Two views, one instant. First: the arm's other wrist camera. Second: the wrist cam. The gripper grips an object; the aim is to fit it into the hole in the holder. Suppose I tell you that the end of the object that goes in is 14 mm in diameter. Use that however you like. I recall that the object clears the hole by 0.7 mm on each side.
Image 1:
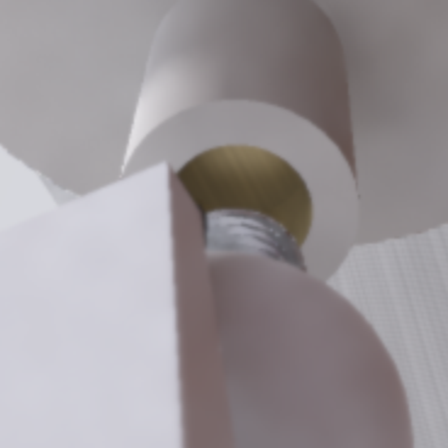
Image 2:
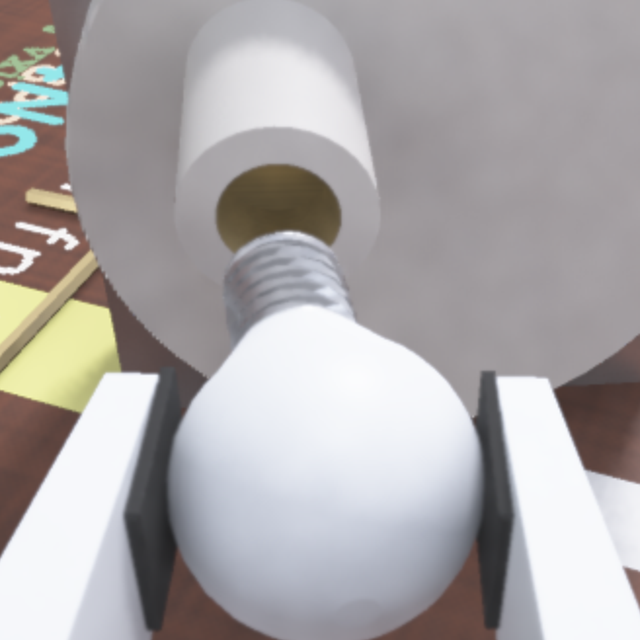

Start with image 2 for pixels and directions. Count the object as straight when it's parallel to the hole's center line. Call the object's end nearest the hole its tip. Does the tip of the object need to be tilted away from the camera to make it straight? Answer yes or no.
yes

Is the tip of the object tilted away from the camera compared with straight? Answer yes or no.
no

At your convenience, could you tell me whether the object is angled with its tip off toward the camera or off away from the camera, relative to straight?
Toward

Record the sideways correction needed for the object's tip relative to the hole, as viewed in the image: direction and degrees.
Right, 6°

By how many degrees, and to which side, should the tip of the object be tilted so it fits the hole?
6° to the right

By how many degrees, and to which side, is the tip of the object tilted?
6° to the left
